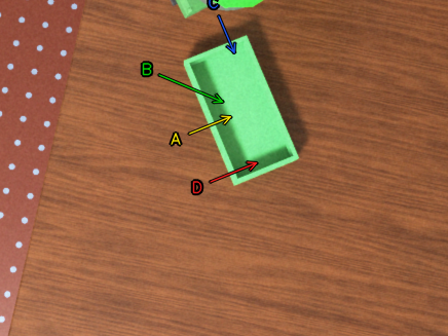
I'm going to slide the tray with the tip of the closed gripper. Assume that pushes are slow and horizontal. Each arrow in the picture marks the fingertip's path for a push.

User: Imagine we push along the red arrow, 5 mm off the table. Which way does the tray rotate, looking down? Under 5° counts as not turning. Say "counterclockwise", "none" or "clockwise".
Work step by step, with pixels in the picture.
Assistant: The push goes from (210, 181) to (256, 163).
In the picture, it goes mostly right.
The center of mass is at (240, 111).
The push's line passes below the center of mass.
Pushing right, below the center of mass, turns it counterclockwise.
Answer: counterclockwise
